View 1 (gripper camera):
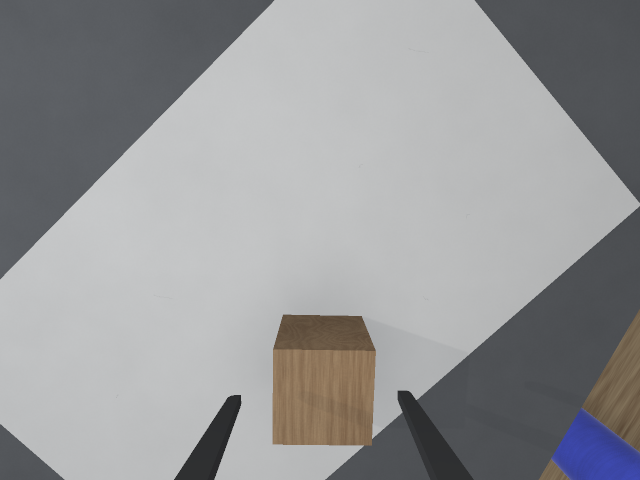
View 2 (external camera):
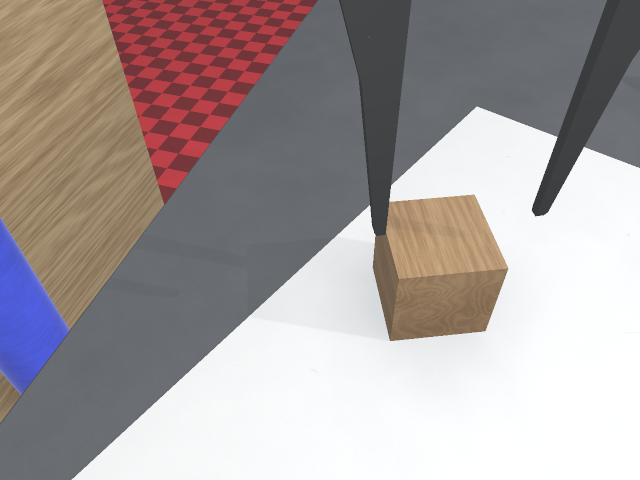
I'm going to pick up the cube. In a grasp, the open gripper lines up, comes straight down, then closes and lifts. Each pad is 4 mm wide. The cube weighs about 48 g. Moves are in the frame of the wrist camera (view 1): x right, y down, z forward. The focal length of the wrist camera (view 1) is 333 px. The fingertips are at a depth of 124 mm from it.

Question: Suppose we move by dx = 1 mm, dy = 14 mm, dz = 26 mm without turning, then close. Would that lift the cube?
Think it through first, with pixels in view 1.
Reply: Open fingertips: (256, 403) and (386, 399)
Their height above the table: 37 mm
Way in: clear.
The fingers overlap it by 6 mm from their tips.
Width at the pads: 42 mm
Once gripped, the pads press on it head-on.
Weight: about 48 g
Center of mass: (322, 372), 5 mm horizontally from the middle of where it's gripped
The pads can hold that.
Answer: Yes.

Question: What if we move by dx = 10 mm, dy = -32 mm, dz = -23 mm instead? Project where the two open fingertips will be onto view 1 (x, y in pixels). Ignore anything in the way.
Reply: (257, 330) and (448, 325)

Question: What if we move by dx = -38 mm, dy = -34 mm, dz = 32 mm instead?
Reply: (175, 294) and (300, 291)

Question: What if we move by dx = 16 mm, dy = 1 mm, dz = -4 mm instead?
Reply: (282, 408) and (443, 403)

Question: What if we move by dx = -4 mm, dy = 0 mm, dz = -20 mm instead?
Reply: (213, 430) and (400, 424)
